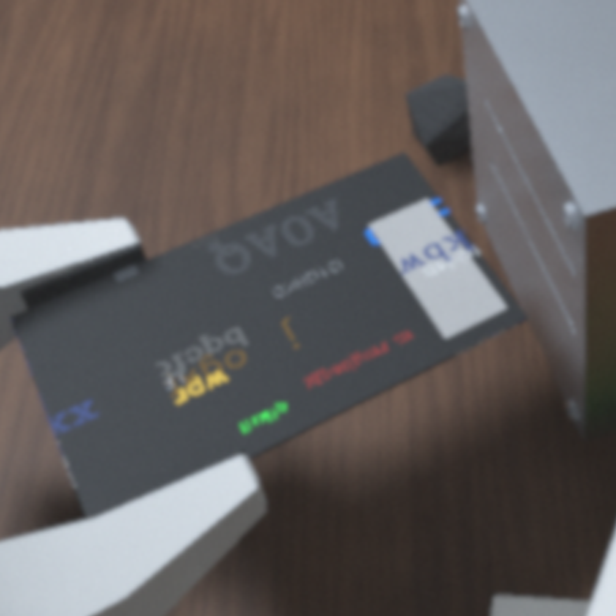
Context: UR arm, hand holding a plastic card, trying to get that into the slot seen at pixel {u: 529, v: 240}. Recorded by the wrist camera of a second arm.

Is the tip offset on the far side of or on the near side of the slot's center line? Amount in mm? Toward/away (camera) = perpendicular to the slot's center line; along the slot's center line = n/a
Unclear from this view: somewhere between 16.0 mm to the near side and 4.0 mm to the near side. A closer look or another angle would help.

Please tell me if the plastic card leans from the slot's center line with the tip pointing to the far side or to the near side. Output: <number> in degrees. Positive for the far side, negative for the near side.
7

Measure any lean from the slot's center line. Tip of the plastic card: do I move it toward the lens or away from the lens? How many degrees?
Toward the lens, 7°

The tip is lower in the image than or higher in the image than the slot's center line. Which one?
Higher

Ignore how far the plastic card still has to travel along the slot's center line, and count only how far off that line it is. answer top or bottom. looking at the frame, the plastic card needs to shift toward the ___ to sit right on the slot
bottom

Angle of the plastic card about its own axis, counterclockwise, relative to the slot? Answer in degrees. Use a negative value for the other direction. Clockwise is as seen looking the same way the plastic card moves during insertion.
-2

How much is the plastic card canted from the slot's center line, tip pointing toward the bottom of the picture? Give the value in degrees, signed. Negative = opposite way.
-8

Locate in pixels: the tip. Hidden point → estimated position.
(463, 230)

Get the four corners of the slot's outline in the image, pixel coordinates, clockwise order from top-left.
(491, 160), (573, 327), (573, 332), (491, 164)

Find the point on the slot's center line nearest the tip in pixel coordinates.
(466, 259)

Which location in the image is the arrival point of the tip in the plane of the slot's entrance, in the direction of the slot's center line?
(528, 211)

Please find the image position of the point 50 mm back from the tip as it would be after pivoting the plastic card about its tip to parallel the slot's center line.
(224, 299)
